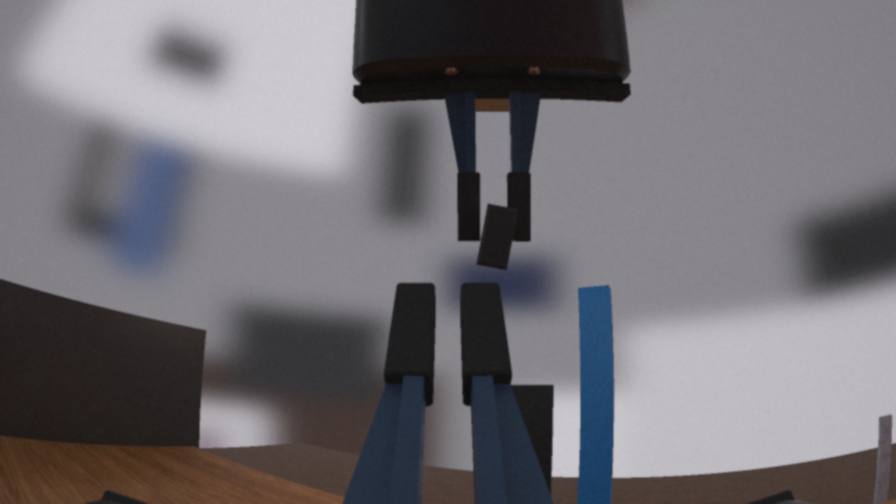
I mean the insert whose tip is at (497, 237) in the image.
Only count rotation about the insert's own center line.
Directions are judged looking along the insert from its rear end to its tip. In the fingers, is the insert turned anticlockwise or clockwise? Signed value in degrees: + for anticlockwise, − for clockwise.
10.6

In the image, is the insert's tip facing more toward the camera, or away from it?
Toward

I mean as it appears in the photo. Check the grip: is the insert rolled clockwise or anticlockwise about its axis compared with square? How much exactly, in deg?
Clockwise, 10.6°

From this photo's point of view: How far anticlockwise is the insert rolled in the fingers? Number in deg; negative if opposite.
-10.6

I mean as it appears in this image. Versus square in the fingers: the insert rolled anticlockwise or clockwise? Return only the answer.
Clockwise
